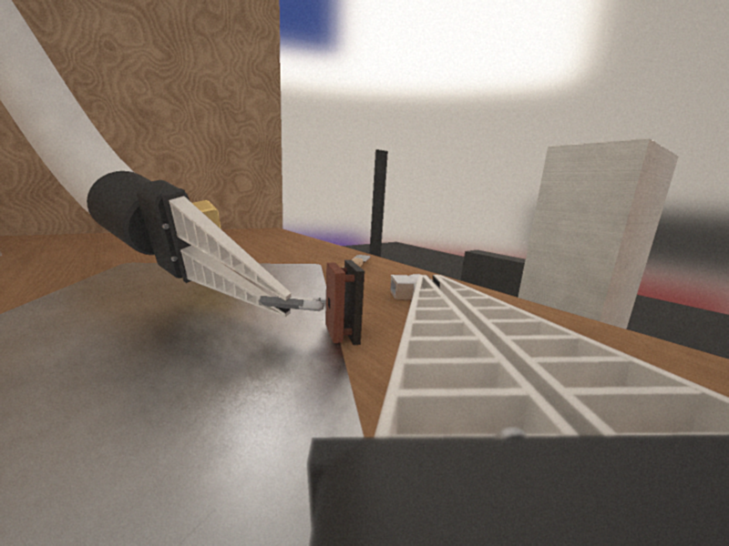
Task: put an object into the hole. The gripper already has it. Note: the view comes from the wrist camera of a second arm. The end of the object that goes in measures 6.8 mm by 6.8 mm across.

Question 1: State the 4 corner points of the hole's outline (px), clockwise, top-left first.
(328, 296), (330, 300), (330, 309), (328, 306)
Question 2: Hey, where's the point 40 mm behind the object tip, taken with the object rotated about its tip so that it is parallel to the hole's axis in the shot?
(268, 309)
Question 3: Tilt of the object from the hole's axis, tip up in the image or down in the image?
Down
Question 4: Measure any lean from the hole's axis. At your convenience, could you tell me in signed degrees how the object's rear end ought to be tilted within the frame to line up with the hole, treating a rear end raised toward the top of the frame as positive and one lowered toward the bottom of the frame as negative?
-8.5°
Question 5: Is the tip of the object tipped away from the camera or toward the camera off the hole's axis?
Toward
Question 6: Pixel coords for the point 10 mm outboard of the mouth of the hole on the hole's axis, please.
(316, 303)
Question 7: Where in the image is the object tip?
(323, 306)
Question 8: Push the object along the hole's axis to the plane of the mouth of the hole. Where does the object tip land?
(329, 306)
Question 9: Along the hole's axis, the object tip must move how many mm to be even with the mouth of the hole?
4.6 mm
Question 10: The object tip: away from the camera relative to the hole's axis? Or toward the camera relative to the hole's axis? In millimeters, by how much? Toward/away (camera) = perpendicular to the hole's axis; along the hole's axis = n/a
Unclear from this view: probably between 4.0 mm toward and 13.0 mm away. A closer look or another angle would help.
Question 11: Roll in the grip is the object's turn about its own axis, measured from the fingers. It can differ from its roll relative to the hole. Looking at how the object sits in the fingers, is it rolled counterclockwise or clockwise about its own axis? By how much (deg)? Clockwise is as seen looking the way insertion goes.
Can't tell exactly from this view: probably between 67.0 degrees clockwise and 15.0 degrees clockwise. I'd look again from closer, or from another side.
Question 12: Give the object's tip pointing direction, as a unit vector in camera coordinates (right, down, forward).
[0.99, 0.09, -0.08]
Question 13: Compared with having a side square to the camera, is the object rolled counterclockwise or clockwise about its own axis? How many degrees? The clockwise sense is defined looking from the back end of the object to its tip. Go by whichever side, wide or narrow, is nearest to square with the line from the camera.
Unclear from this view: probably between 9.0 degrees counterclockwise and 61.0 degrees counterclockwise. A closer look or another angle would help.
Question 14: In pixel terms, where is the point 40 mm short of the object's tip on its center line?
(272, 301)
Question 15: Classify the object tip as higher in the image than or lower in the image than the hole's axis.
Lower
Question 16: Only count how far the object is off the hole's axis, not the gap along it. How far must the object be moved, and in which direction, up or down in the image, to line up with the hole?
2.5 mm up
